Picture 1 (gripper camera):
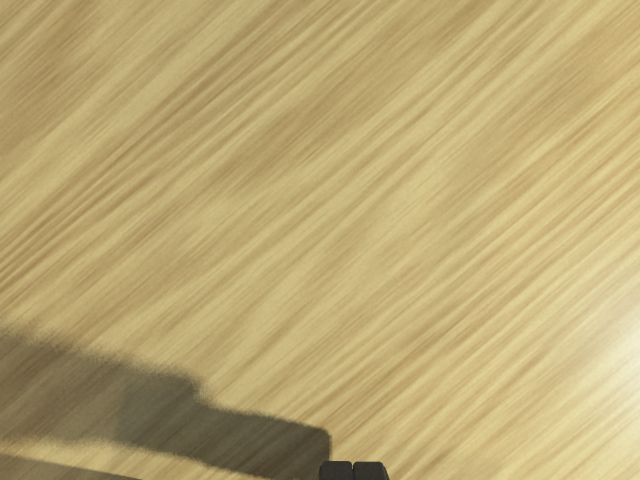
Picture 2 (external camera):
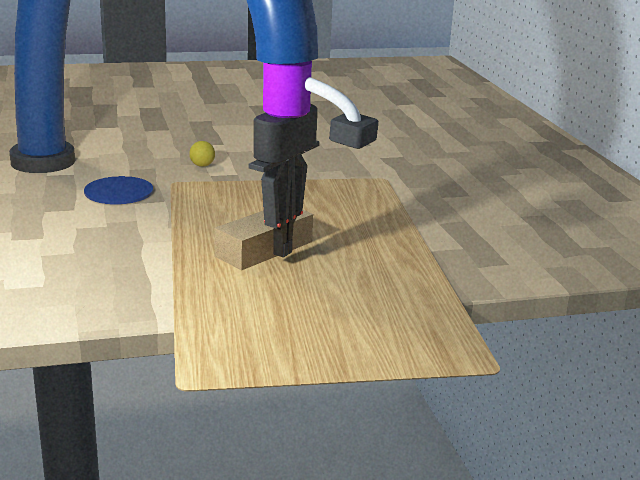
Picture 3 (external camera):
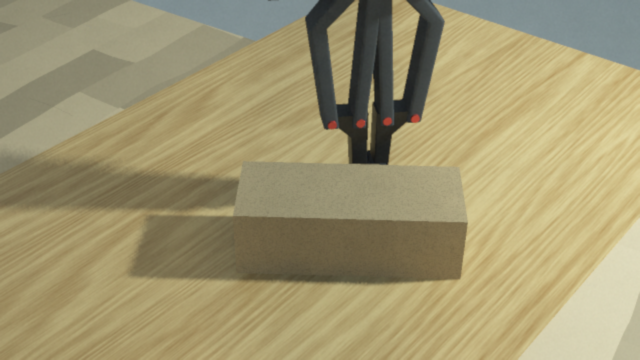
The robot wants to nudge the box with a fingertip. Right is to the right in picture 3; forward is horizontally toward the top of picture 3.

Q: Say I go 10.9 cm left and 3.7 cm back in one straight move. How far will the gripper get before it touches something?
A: About 2.1 cm
